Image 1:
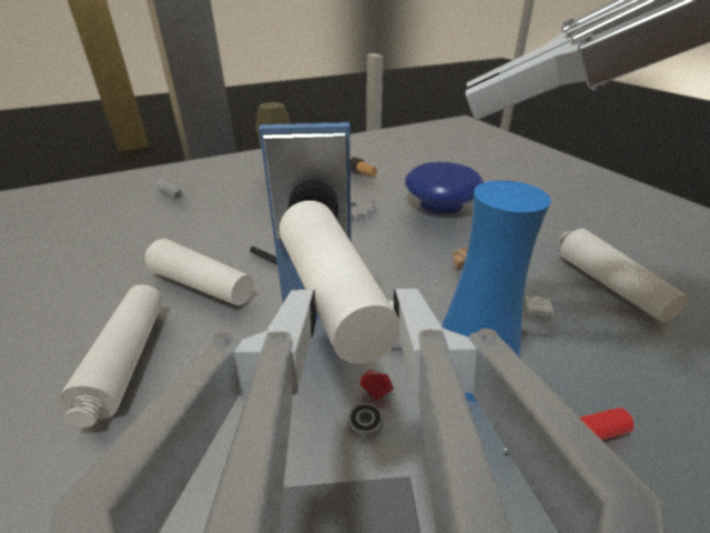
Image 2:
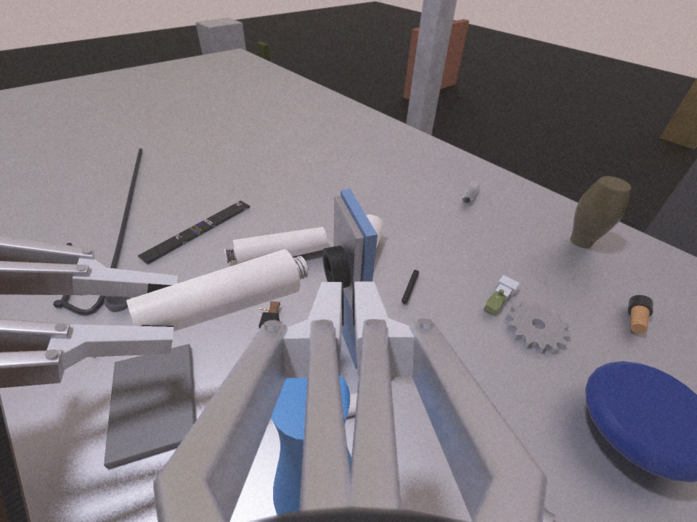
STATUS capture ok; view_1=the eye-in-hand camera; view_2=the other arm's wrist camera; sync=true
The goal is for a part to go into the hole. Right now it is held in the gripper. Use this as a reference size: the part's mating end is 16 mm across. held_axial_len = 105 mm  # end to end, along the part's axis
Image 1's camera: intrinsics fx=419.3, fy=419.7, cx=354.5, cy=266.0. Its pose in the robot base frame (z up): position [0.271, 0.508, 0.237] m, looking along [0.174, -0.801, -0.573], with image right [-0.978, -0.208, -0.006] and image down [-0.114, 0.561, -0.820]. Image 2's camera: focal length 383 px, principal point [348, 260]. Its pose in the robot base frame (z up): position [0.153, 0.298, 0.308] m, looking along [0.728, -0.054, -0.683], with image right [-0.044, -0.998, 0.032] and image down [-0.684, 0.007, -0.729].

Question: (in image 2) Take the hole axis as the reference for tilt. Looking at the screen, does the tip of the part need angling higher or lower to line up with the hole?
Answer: Lower
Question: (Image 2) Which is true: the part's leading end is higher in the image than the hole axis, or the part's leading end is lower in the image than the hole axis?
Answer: higher
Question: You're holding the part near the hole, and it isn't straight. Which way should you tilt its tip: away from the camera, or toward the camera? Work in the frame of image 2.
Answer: toward
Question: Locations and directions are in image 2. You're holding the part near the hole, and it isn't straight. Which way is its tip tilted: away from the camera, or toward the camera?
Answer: away
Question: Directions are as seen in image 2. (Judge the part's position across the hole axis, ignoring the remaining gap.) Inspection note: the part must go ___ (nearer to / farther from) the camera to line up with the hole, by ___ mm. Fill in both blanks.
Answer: Nearer to, 1.3 mm
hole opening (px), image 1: [313, 211]
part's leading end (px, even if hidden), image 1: [304, 220]
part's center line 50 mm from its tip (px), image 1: [327, 262]
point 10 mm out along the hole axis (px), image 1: [312, 219]
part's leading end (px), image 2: [303, 266]
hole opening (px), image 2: [328, 269]
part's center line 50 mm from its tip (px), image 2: [231, 289]
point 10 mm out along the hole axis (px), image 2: [314, 272]
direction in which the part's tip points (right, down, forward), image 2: [0.84, -0.28, 0.47]
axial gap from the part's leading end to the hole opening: 16.1 mm
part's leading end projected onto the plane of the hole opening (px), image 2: [326, 262]
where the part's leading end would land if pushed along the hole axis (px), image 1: [304, 207]
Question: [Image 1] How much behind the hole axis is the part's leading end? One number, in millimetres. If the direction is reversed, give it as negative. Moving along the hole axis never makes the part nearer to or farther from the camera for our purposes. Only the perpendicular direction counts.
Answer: -2.2
